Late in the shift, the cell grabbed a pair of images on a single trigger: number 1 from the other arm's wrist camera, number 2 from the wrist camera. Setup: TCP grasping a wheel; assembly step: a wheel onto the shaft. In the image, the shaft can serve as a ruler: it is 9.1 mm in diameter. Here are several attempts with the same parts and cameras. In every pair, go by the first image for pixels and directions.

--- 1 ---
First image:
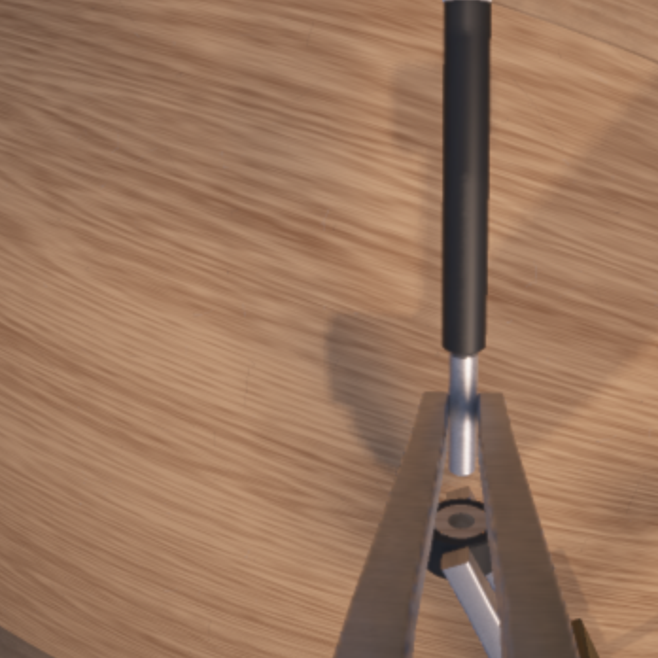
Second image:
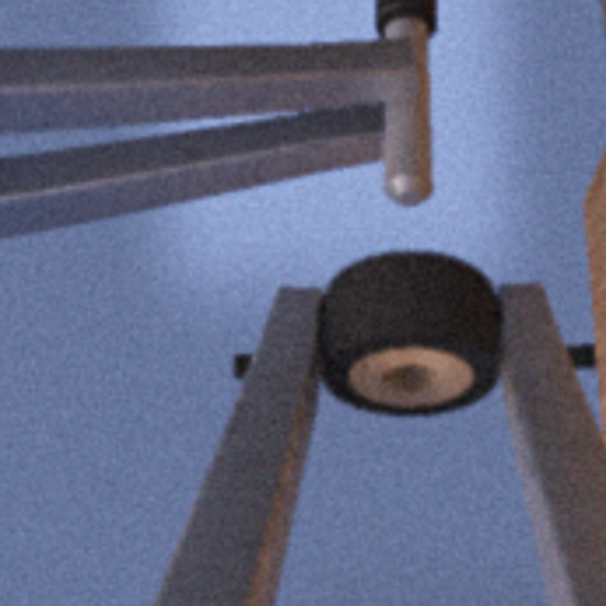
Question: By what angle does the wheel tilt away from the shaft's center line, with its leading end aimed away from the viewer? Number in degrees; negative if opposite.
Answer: 0.0

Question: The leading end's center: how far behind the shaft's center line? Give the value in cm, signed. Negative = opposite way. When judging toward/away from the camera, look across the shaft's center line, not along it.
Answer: 0.00

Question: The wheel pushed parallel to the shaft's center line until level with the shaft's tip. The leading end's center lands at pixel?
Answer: [461, 472]

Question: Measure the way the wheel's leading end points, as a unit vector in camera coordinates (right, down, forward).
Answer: [0.01, -0.98, -0.20]

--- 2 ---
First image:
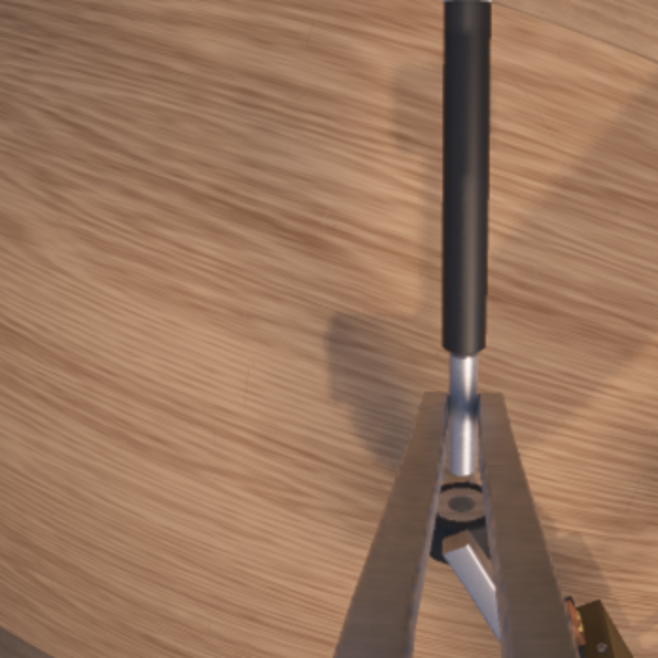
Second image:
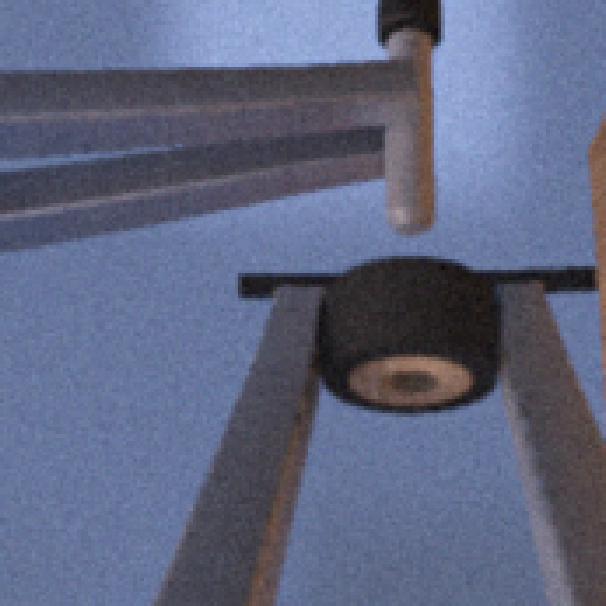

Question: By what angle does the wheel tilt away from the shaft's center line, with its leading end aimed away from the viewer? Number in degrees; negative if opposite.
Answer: -0.1

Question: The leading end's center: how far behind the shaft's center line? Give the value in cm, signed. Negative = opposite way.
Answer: 0.00

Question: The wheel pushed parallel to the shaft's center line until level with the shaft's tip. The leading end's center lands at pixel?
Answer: [462, 472]

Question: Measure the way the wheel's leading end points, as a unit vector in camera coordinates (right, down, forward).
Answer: [0.01, -0.98, -0.20]

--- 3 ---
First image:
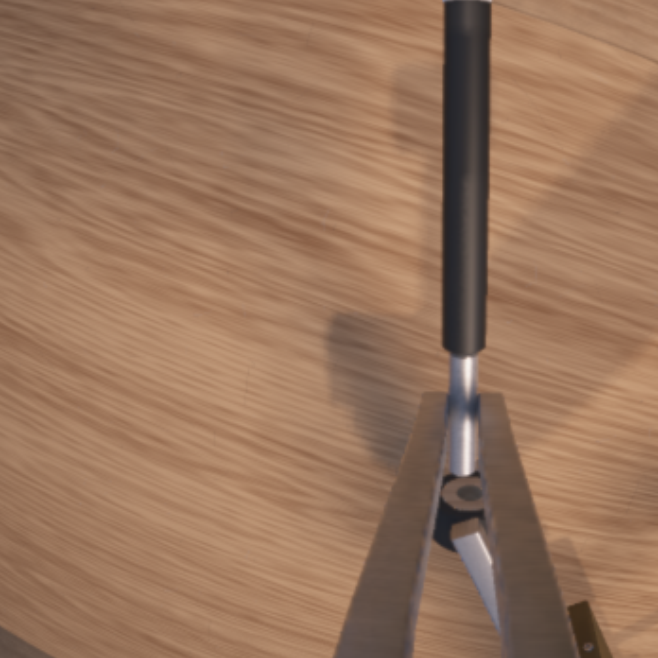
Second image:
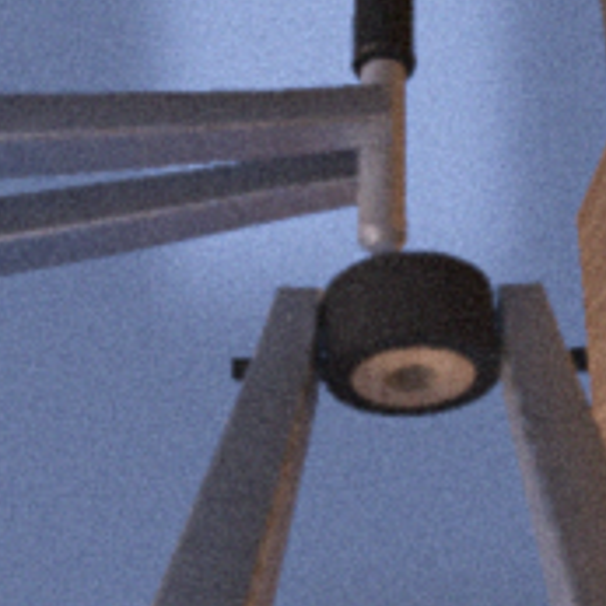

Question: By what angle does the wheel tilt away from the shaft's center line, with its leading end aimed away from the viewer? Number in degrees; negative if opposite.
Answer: -2.5

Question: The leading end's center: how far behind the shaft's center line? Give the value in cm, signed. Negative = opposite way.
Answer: 0.46

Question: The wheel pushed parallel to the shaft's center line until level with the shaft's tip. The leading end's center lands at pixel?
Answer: [470, 465]

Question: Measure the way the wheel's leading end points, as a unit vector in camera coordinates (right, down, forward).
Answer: [0.01, -0.97, -0.24]

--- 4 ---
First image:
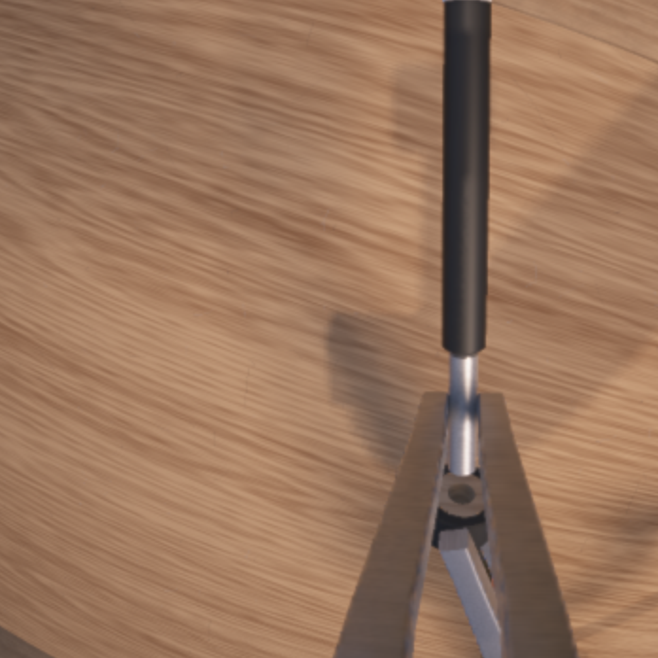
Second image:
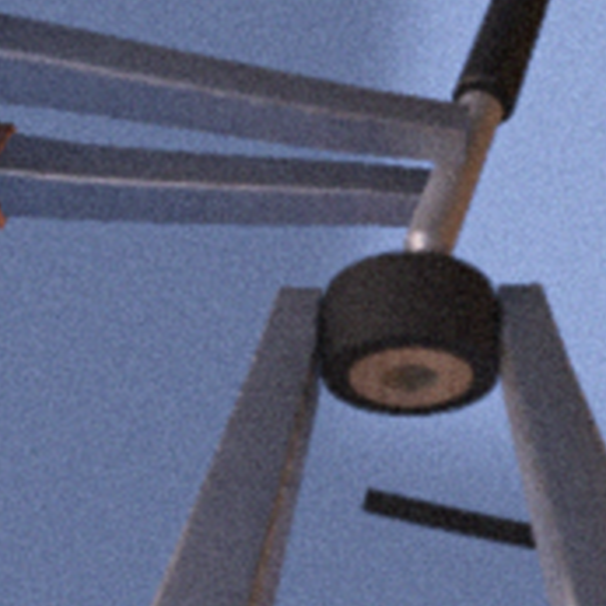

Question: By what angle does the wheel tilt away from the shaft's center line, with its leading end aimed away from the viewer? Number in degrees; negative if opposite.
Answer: -16.8

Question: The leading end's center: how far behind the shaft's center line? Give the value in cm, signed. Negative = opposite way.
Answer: 0.00

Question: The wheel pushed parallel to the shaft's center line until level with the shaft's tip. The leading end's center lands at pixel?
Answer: [461, 472]

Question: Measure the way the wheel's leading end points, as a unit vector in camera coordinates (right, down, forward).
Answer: [0.15, -0.87, -0.47]
